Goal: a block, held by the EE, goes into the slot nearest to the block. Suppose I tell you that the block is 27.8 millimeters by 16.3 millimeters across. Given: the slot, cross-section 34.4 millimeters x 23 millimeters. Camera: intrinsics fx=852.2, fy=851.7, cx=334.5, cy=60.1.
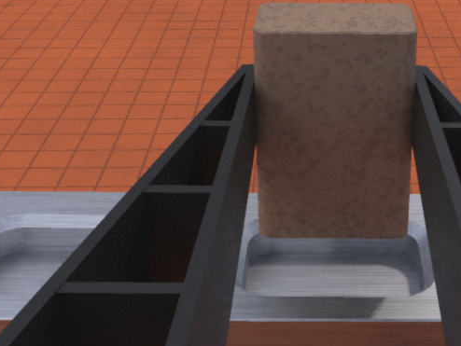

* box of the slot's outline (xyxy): [238, 220, 428, 290]
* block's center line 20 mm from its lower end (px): x=334, y=121
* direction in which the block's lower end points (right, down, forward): [-0.01, 0.93, 0.37]
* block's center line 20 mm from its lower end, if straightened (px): x=334, y=121
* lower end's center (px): x=333, y=215

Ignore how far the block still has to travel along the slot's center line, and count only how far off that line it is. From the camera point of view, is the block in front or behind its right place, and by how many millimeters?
Behind, 1 mm

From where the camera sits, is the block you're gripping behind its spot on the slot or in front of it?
Behind

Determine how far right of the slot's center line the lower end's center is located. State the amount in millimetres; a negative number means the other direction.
0
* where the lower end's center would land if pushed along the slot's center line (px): x=332, y=249
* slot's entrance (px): x=333, y=253
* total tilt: 0°
